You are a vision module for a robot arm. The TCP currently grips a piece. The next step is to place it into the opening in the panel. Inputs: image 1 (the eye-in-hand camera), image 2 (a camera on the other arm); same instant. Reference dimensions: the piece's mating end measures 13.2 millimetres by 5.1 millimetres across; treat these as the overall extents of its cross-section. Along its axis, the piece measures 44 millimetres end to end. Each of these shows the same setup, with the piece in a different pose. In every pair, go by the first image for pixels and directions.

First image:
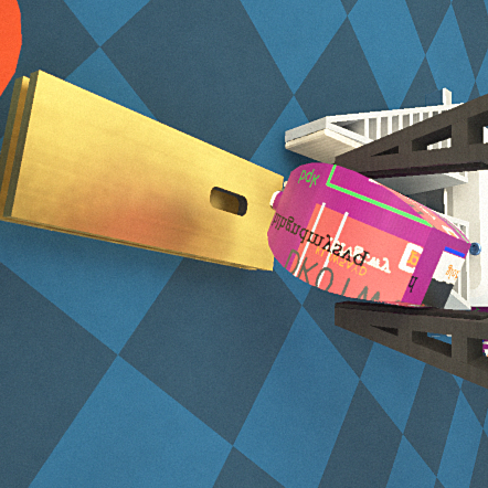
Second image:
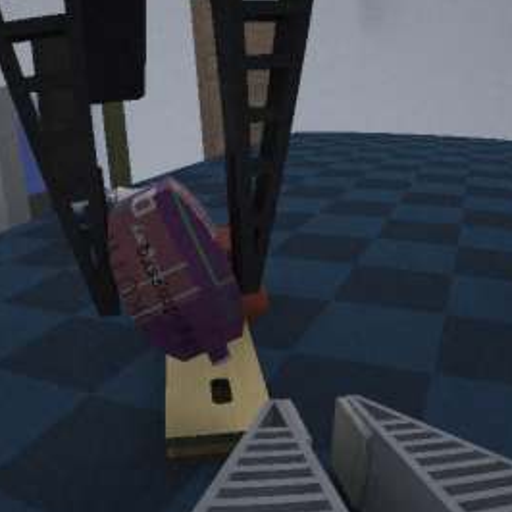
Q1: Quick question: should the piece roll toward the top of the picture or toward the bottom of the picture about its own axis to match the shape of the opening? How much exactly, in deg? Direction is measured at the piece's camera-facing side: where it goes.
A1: Up, 1°
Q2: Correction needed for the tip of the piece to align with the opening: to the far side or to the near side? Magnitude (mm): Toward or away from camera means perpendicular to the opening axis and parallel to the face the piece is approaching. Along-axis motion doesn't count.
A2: Near side, 5.7 mm
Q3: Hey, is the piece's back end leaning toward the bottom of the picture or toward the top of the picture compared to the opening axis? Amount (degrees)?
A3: Down, 19°
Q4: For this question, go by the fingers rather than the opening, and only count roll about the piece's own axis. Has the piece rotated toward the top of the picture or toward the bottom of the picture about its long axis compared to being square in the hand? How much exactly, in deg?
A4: Up, 11°
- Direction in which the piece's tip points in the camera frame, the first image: [-0.70, -0.34, 0.63]

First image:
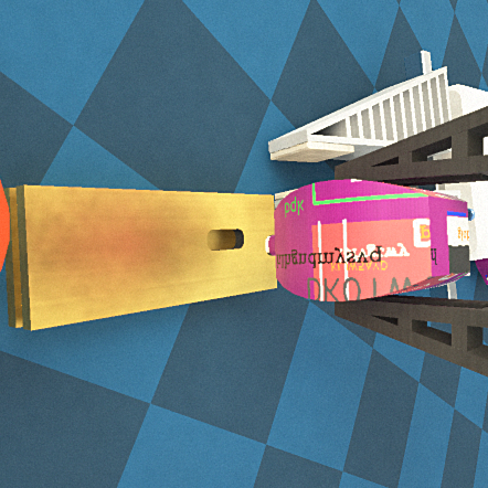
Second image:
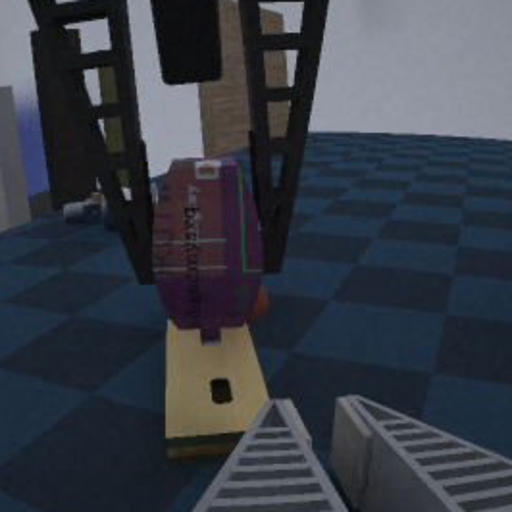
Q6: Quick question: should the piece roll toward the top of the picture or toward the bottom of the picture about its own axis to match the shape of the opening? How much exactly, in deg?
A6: Down, 2°
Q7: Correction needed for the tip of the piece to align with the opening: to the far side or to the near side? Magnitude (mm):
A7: Near side, 1.9 mm
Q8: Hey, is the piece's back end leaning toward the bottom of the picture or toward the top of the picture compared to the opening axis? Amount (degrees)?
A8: Up, 2°
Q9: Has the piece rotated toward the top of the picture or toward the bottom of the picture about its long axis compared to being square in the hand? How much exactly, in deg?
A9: 0°
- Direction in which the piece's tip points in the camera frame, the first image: [-0.79, 0.05, 0.61]
